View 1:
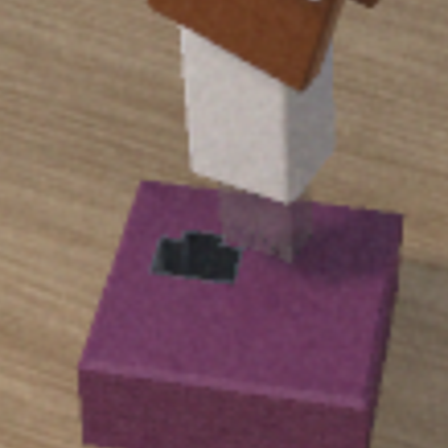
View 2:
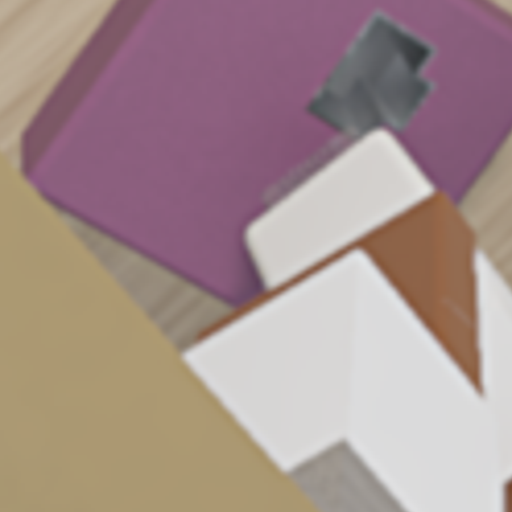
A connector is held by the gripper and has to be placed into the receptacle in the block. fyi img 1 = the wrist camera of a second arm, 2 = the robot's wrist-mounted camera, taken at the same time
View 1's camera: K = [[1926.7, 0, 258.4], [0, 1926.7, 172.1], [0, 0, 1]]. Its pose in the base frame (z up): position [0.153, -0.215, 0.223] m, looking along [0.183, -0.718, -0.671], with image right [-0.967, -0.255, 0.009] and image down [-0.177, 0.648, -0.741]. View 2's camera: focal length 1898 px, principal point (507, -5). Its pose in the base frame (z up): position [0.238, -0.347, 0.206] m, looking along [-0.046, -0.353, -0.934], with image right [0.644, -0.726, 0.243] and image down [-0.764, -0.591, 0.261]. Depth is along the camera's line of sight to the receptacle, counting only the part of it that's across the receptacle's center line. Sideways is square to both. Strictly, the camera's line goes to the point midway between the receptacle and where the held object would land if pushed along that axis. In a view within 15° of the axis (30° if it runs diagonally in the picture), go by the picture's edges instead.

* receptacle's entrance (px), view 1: (196, 260)
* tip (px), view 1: (267, 237)
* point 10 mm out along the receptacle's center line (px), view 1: (195, 212)
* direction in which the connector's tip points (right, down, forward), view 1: [0.04, 0.75, 0.66]
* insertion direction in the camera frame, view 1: [-0.01, 0.74, 0.67]
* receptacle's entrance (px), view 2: (371, 79)
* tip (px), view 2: (324, 182)
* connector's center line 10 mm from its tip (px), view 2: (343, 214)
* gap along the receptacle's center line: 0.0065 m
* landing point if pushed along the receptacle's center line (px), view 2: (315, 160)
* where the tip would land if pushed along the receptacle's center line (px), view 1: (266, 268)

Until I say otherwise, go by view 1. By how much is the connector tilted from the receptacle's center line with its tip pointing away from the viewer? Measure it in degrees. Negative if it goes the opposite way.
-1

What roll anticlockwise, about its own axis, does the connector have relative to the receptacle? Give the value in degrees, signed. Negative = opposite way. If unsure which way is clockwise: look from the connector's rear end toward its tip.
-18

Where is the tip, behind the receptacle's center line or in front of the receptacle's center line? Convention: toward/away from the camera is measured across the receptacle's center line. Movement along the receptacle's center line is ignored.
in front

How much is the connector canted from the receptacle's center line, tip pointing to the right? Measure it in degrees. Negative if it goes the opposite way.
3

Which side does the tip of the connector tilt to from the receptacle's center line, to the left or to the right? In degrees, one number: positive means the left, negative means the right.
-3

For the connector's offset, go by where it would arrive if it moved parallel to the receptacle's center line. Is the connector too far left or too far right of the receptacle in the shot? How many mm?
Right, 10.5 mm

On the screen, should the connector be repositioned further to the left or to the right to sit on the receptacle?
It should be repositioned further to the left.

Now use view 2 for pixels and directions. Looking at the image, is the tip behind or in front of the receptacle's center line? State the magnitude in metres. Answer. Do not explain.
behind, 0.0054 m

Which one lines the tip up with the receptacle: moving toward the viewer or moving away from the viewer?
toward
